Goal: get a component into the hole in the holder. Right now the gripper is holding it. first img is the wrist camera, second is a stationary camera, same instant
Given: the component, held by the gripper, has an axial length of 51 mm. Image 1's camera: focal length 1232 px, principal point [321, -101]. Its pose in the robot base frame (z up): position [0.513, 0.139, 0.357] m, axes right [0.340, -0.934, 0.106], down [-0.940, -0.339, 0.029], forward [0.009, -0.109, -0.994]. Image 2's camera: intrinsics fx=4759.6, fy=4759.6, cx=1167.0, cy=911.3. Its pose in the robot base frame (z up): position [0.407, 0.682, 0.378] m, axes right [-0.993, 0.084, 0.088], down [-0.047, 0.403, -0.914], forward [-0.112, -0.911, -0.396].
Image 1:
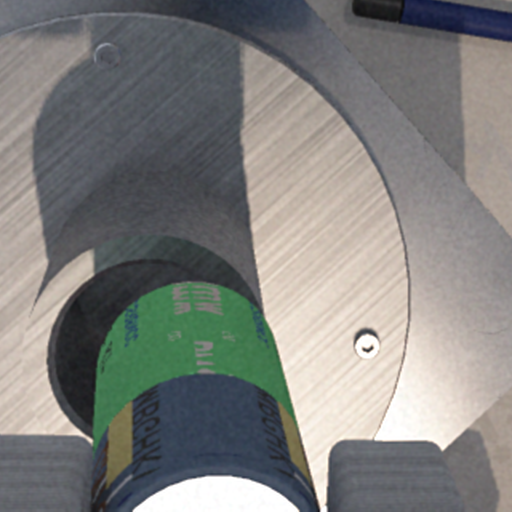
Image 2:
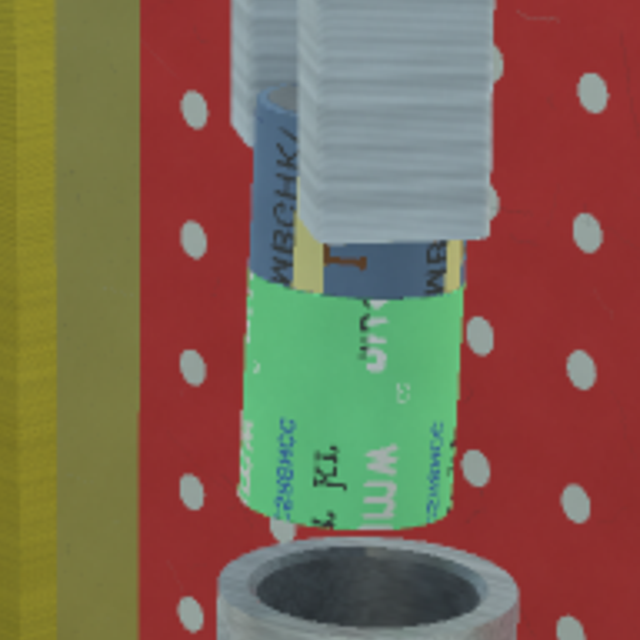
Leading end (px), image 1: [188, 369]
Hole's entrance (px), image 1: [146, 356]
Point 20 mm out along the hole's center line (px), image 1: [141, 415]
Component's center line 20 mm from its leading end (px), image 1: [195, 439]
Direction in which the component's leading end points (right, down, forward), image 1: [-0.15, -0.07, 0.99]
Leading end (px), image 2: [345, 502]
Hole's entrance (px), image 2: [368, 586]
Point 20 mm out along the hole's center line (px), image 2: [372, 432]
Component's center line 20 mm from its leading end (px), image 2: [353, 345]
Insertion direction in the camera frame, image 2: [-0.09, 0.91, 0.40]
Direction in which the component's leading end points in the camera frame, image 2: [-0.11, 0.93, 0.34]
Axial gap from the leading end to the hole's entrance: 8.8 mm
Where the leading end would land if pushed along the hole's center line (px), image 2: [343, 569]
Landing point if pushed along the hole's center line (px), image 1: [188, 345]

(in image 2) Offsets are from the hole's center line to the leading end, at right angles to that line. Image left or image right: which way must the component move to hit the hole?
Image right

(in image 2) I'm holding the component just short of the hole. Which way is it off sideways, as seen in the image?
Left.

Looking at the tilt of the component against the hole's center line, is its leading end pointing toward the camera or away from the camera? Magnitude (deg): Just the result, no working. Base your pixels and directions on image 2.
3.2 degrees toward

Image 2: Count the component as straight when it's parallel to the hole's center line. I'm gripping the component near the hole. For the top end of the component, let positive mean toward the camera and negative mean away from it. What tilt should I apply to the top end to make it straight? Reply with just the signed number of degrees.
3.2

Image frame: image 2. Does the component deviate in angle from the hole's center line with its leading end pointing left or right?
Left

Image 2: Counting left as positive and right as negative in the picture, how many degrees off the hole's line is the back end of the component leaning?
-1.7°

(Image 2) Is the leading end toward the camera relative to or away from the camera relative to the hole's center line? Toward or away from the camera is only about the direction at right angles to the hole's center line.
Away

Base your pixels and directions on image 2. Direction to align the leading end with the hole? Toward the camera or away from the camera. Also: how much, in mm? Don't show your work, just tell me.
5.7 mm toward
